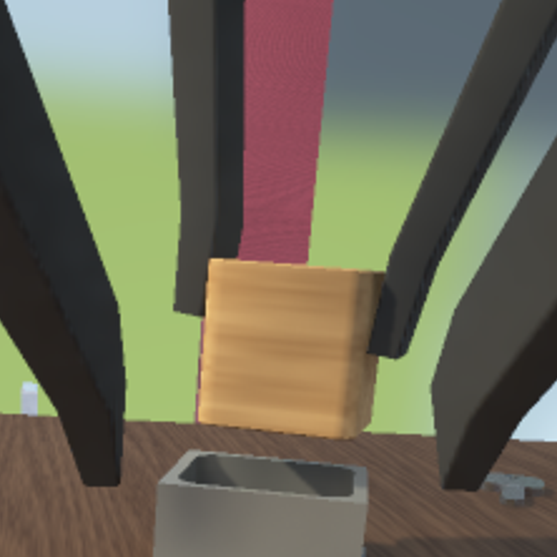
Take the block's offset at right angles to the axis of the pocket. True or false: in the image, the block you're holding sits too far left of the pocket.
False
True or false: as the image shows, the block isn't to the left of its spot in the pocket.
True
